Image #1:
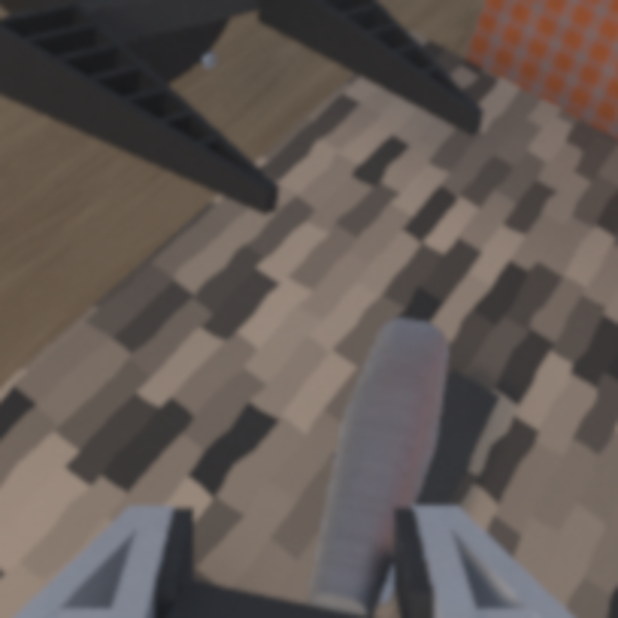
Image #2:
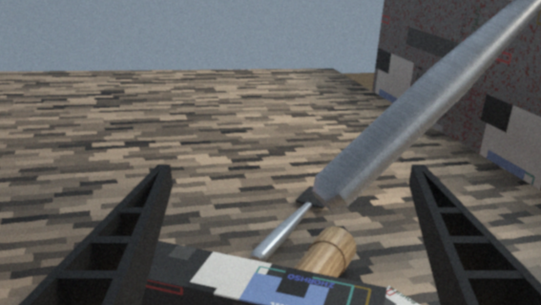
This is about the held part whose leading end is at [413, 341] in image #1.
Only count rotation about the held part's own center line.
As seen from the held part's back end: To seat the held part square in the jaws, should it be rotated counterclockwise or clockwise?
counterclockwise
